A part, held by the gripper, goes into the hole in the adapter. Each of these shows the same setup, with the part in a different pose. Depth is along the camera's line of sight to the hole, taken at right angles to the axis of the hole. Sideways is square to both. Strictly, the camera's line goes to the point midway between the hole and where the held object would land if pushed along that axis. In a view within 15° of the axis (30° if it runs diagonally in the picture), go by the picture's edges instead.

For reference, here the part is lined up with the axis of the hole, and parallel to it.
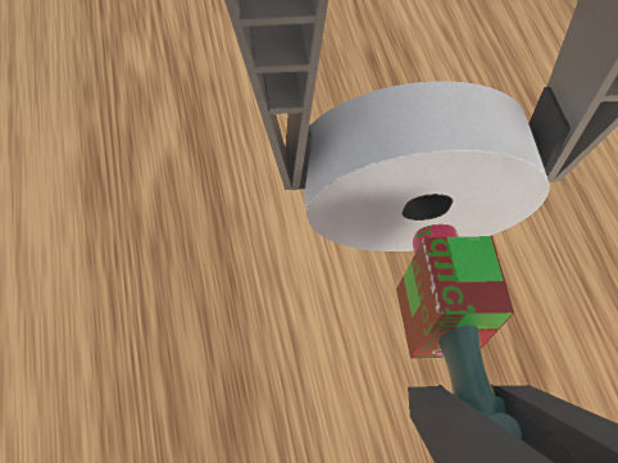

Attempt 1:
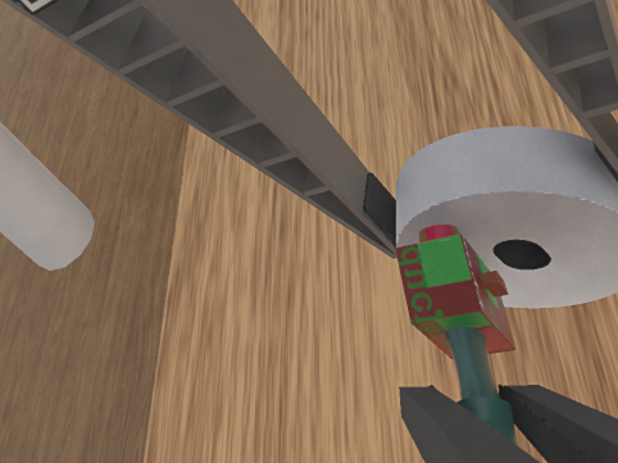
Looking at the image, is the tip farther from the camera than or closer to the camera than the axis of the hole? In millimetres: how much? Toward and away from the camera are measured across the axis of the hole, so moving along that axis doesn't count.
13.2 mm closer

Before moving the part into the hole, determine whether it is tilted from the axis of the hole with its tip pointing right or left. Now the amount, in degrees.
10° left
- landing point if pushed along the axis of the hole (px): (439, 221)

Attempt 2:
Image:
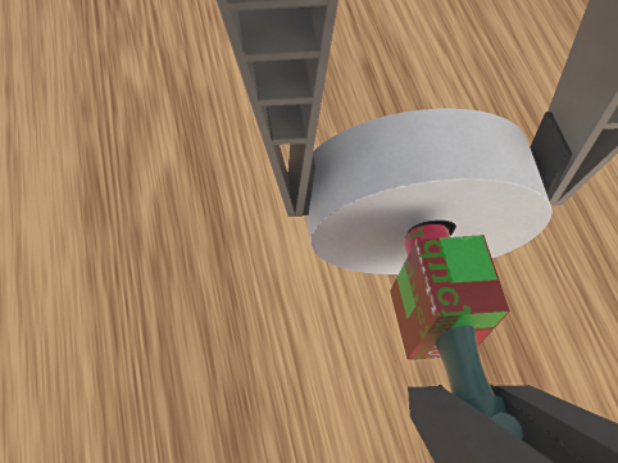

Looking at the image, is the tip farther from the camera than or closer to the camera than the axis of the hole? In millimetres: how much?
4.3 mm closer

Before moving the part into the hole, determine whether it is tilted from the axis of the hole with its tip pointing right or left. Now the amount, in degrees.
2° left
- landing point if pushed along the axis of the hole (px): (422, 226)

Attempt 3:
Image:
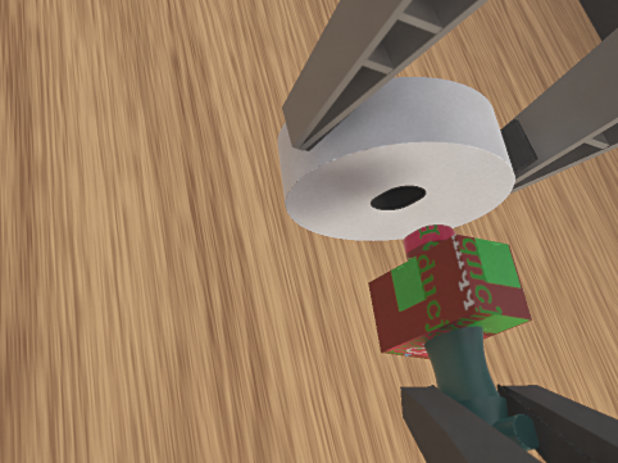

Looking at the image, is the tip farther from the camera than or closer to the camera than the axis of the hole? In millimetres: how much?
5.2 mm closer

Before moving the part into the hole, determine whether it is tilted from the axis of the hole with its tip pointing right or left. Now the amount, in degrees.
0°
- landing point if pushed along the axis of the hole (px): (416, 185)

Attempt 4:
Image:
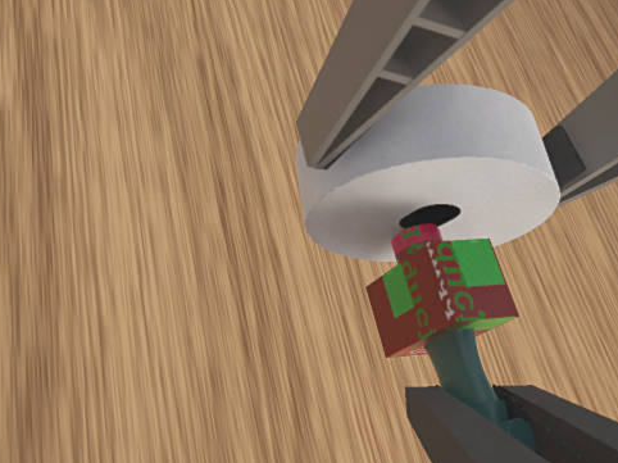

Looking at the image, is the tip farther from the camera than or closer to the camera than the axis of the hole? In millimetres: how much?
3.4 mm farther

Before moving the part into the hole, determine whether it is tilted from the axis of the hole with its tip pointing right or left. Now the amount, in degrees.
5° left
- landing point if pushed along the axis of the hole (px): (412, 226)

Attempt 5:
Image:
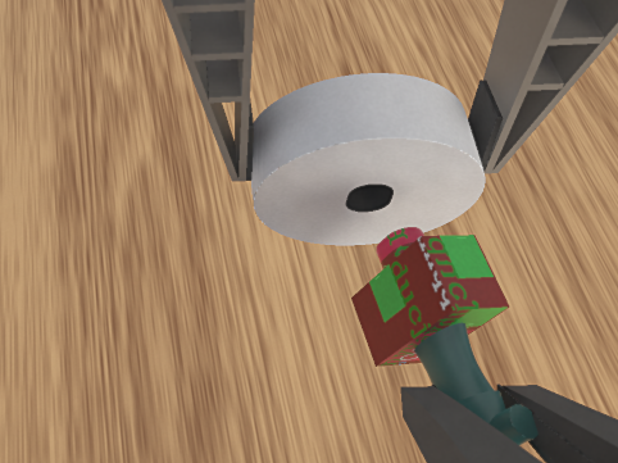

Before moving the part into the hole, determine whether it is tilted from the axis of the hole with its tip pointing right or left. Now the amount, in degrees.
10° left
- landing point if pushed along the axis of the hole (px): (388, 196)

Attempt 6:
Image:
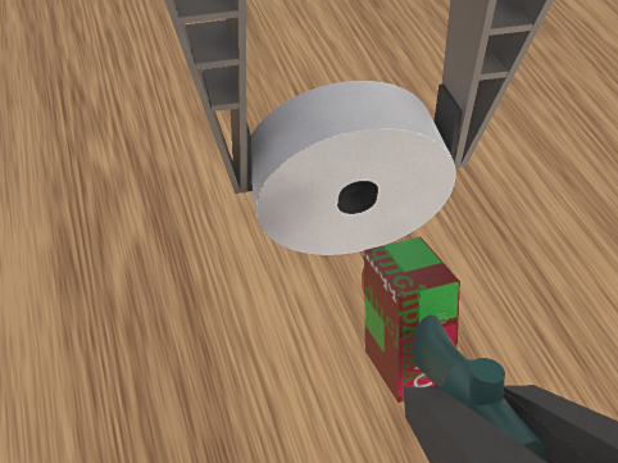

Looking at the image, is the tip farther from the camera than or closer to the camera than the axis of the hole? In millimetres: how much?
2.6 mm closer

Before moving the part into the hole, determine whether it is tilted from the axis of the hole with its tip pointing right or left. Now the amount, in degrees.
13° left
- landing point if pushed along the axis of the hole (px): (348, 193)

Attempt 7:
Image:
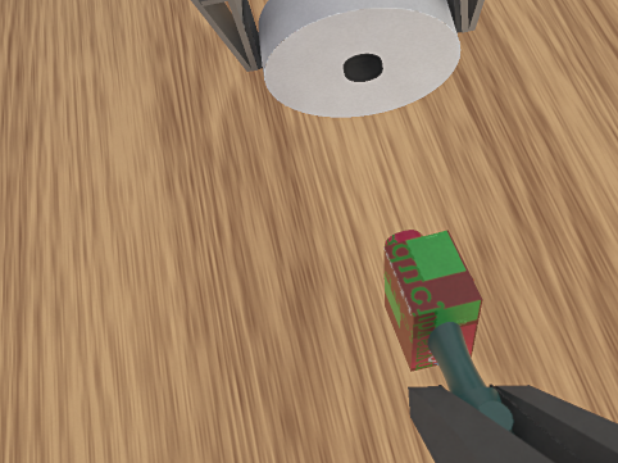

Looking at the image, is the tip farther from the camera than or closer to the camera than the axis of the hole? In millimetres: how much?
7.2 mm closer

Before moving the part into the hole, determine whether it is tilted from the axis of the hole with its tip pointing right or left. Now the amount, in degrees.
11° left
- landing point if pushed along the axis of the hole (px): (361, 52)
